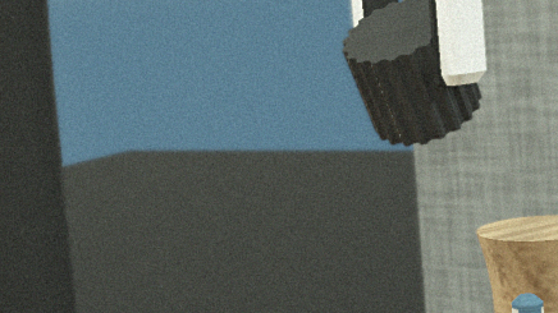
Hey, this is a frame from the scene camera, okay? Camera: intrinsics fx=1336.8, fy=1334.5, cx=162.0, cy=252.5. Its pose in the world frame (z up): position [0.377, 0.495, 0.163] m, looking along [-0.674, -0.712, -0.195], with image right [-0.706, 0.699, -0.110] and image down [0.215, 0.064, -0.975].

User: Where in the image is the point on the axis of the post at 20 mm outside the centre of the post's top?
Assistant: (520, 179)
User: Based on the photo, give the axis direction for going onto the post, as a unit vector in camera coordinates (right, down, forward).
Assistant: [0.11, 0.97, 0.20]
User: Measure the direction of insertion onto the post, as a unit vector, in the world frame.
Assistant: [0.00, 0.00, -1.00]
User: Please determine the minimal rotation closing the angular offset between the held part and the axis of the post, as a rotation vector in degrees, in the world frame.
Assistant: [3, -30, 0]
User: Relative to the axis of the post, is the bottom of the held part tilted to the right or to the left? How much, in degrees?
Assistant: right, 13.0°
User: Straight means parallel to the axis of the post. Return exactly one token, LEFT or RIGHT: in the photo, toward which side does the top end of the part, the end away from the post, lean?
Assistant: LEFT
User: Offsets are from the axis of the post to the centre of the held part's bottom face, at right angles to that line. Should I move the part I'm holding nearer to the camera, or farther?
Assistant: I should move it nearer.
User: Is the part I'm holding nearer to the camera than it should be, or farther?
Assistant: It's farther than it should be.
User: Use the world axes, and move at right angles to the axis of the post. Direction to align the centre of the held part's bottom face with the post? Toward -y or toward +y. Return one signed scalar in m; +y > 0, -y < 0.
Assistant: 0.0297
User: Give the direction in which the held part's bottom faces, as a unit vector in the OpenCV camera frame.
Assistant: [0.41, 0.73, 0.54]
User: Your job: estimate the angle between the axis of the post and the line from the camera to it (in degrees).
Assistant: 75.7°
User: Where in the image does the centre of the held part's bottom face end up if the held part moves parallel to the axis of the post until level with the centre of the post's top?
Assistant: (438, 260)
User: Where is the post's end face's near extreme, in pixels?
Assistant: (527, 297)
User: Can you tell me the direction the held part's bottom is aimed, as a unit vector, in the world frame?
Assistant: [-0.50, -0.05, -0.87]
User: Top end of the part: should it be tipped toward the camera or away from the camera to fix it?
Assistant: away
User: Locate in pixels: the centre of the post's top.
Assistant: (526, 295)
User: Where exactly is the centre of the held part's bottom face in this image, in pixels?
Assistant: (427, 112)
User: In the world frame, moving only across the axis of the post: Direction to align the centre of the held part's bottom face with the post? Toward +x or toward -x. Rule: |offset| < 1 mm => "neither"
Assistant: +x
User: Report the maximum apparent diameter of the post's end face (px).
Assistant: 17 px
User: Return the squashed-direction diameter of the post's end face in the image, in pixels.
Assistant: 4 px
